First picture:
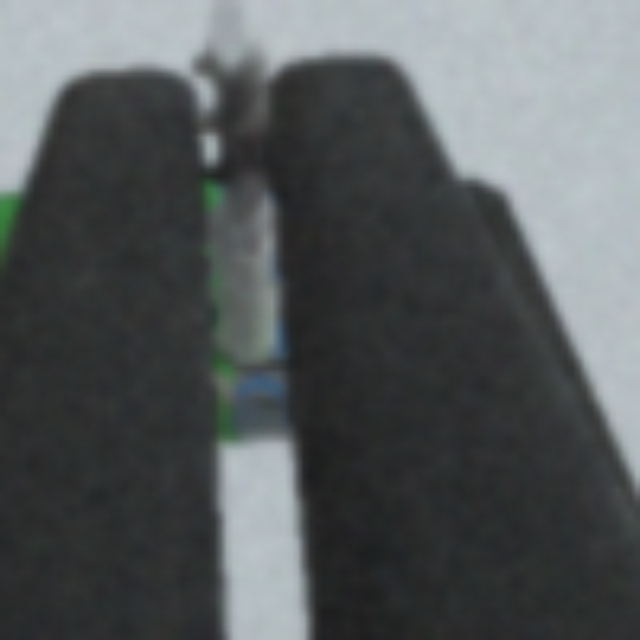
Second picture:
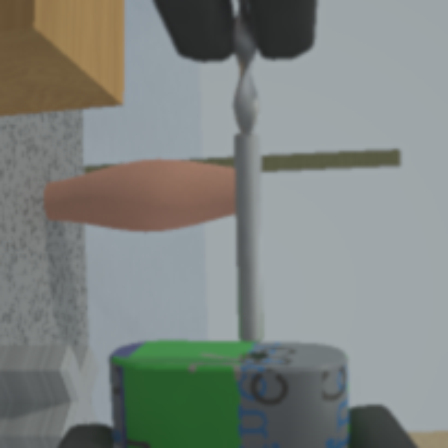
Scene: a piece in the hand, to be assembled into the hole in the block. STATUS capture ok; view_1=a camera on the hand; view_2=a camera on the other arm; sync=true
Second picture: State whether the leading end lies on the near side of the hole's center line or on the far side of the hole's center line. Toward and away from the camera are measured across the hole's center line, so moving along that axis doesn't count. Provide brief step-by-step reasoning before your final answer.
The second picture: leading end at [251, 340], hole at [252, 356]
The first picture: leading end at [247, 340], hole at [239, 304]
Let g be the gap along the axis, d the offset away from the second picture's camera, and s the offset to the right in the second picture
s ≈ -0.2 mm
In the second picture it looks 2.0 mm out along the axis: 0.97 g + 0.25 d = 2.0
In the first picture it looks -2.2 mm out along the axis: 0.23 g + 0.96 d + 0.15 s = -2.2
Solving: g = 2.8 mm, d = -2.9 mm
Answer: near side

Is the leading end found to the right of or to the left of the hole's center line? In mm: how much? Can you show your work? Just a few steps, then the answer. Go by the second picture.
Leading end at [251, 340], hole at [252, 356]
Gap along the axis ≈ 2.8 mm
Pushed straight in, it lands at [251, 361]
Its miss has a component of 1.3 px left
Scale that way ≈ 7.79 px/mm
Offset = 1.3 / 7.79 = 0.2 mm
Answer: left, 0.2 mm
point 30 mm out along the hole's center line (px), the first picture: [229, 169]
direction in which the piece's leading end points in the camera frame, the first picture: [0.01, 0.44, 0.90]
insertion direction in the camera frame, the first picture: [0.01, 0.44, 0.90]
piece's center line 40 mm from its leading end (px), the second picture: [244, 19]
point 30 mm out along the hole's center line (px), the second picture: [248, 123]
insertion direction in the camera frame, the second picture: [0.02, 0.98, 0.18]
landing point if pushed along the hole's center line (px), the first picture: [248, 350]
